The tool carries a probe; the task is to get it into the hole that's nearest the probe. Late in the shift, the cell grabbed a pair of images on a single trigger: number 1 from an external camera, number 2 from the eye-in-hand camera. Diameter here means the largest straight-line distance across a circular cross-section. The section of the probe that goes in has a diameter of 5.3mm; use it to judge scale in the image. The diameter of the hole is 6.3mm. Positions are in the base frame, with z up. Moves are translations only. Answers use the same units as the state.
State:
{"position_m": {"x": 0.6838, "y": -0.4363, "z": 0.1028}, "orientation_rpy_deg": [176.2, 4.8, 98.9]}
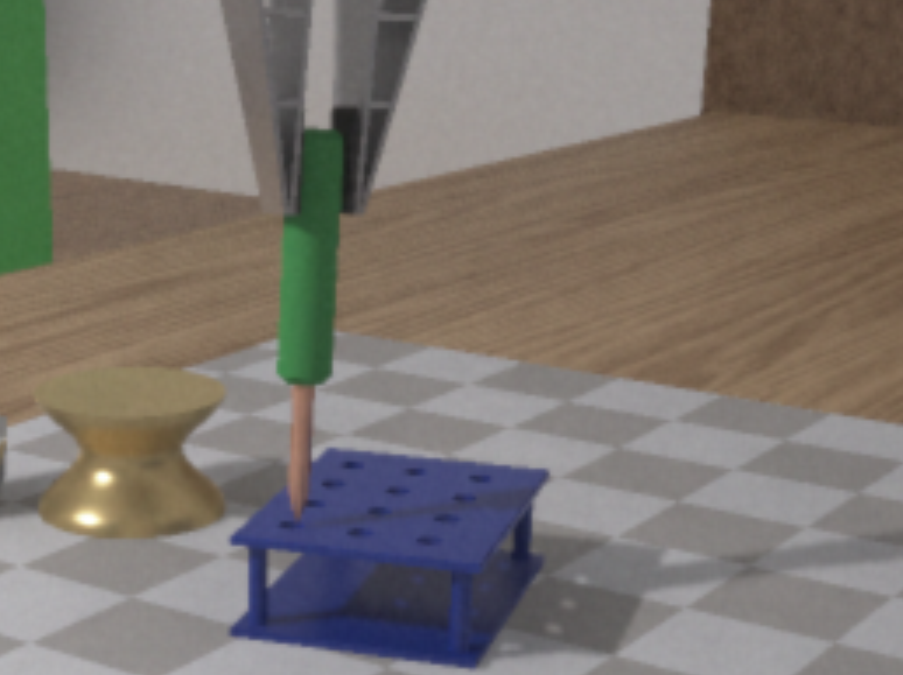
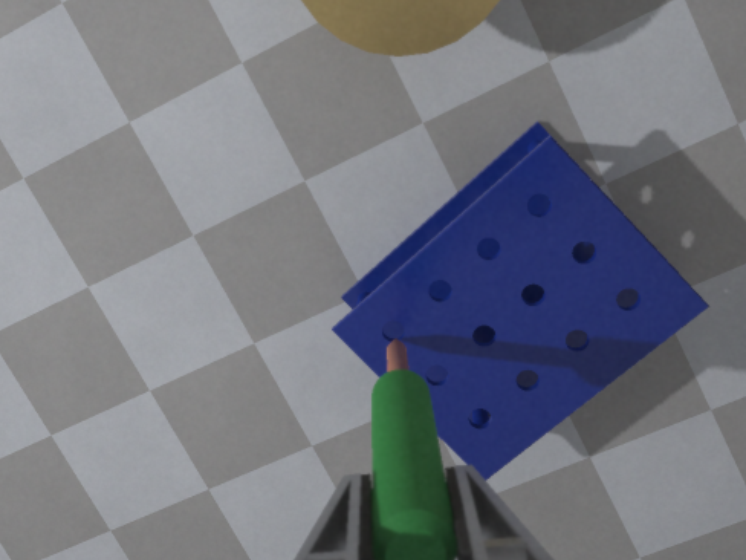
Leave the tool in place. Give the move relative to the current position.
{"x": 0.0000, "y": 0.0000, "z": 0.0000}
